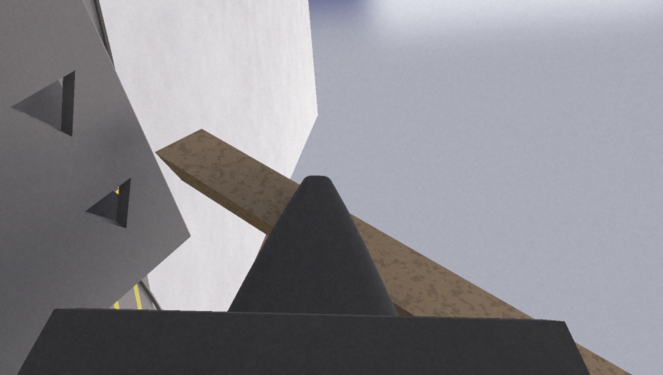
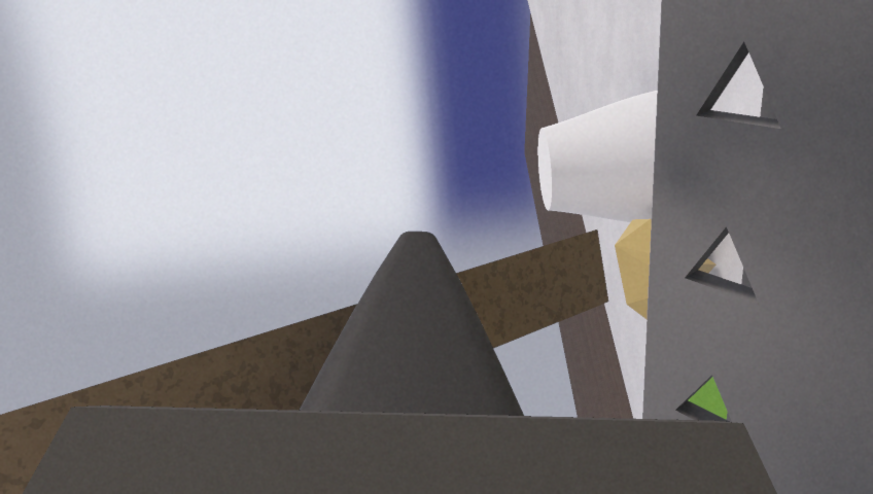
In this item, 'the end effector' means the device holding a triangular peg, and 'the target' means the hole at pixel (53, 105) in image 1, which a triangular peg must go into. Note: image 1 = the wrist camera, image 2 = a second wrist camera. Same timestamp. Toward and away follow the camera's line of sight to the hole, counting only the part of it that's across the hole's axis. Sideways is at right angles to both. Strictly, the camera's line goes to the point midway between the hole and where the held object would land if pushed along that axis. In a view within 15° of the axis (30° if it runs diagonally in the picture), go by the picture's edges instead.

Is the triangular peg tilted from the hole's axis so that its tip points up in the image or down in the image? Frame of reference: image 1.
Up

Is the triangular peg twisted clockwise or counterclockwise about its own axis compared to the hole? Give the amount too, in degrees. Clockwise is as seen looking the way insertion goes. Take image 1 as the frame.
Clockwise, 13°

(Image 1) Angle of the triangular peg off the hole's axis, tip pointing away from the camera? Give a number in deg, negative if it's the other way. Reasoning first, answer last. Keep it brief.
Tip at [179, 153]
50 mm back along its center line: [388, 281]
If it were straight, that would be at [386, 266]
The difference has a component of 10.2 px away from the camera
At about 2.0 px/mm, that's 10.2 / 2.0 = 5.1 mm
Its rear end leans asin(5.1 / 50) = 6° that way, so its tip points toward the camera
=> -6

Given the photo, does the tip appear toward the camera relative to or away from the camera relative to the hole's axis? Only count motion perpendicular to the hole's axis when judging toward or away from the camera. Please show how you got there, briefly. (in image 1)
Image 1: tip at [179, 153], hole at [53, 105]
Image 2: tip at [587, 265], hole at [722, 269]
Let g be the gap along the axis, d the offset away from image 1's camera, and s the offset downward in image 1
s ≈ -4.0 mm
In image 1 it looks 23.6 mm out along the axis: 0.54 g + 0.84 d + 0.03 s = 23.6
In image 2 it looks 16.8 mm out along the axis: 0.63 g - 0.23 d - 0.75 s = 16.8
Solving: g = 26.1 mm, d = 11.5 mm
=> Away

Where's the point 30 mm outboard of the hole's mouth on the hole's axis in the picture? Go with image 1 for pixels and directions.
[142, 157]

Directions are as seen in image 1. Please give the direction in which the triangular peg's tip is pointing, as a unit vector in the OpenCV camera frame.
[-0.80, -0.45, 0.39]

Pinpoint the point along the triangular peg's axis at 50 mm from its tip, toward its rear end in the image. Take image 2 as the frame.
[315, 360]

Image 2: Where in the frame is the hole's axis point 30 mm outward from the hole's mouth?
[615, 335]

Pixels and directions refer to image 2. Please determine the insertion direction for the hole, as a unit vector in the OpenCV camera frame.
[0.79, -0.33, 0.53]

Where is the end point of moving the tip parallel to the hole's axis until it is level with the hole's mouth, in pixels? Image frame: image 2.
[681, 217]

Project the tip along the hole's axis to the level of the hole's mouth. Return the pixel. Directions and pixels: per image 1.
[105, 113]

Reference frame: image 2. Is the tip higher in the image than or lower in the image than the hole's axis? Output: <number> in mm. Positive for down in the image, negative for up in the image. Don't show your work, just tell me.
-11.9
